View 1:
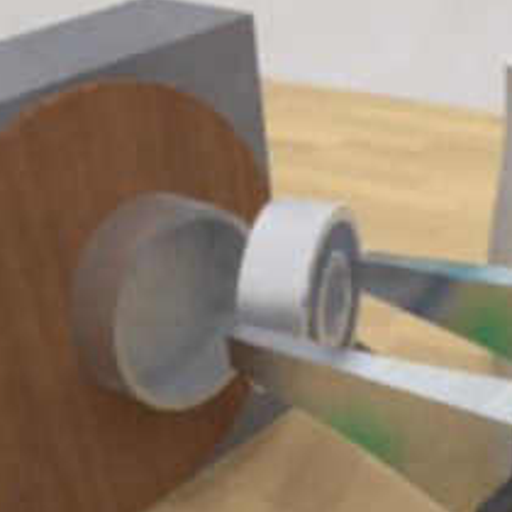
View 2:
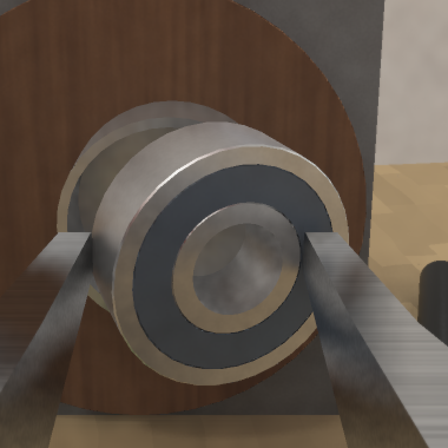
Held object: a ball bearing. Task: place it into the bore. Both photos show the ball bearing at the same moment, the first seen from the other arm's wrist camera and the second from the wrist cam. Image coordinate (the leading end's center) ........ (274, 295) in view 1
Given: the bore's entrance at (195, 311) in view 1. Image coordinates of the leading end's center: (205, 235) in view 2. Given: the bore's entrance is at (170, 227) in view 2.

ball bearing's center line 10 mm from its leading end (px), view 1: (313, 300)
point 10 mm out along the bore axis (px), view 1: (224, 322)
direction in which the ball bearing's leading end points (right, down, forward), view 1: [-0.96, -0.15, 0.24]
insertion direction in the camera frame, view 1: [-0.78, -0.34, 0.52]
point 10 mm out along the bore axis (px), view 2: (168, 245)
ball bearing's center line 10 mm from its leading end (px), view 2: (226, 256)
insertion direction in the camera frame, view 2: [0.00, -0.24, 0.97]
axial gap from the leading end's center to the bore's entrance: 2.02 cm
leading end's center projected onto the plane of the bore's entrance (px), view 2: (204, 198)
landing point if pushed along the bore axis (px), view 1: (214, 274)
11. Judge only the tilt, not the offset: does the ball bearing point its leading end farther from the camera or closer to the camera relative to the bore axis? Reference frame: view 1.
closer
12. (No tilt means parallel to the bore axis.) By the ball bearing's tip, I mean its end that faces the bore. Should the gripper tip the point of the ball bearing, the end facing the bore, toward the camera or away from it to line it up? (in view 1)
Away from it
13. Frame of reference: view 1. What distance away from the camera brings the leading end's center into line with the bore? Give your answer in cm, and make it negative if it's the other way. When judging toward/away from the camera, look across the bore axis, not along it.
-0.19
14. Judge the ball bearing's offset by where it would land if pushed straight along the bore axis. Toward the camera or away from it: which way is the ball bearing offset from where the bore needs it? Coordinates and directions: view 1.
Away
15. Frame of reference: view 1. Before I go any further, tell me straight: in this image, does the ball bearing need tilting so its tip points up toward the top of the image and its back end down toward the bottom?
Yes
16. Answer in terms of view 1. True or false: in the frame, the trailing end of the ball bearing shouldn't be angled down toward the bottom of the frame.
False
